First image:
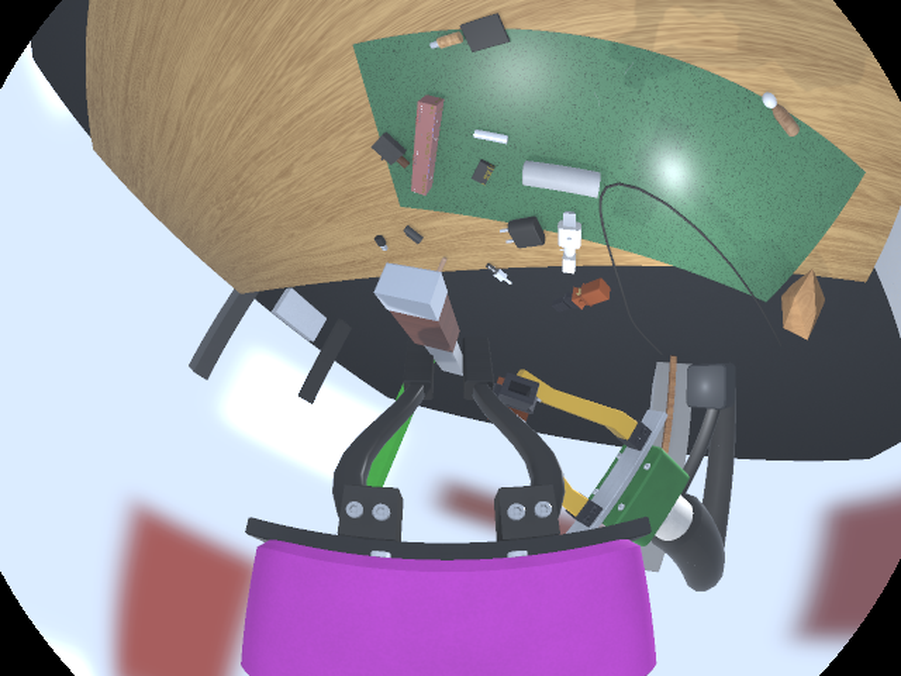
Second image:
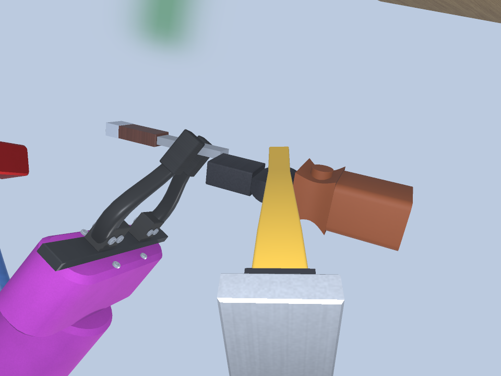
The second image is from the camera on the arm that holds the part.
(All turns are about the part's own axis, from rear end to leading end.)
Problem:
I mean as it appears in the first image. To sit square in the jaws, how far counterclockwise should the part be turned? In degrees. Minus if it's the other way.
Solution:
-16.9

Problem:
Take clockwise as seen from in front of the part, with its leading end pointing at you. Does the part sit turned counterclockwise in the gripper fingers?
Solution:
yes

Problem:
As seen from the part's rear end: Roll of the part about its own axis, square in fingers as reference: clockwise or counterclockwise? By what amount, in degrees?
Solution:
clockwise, 16.9 deg
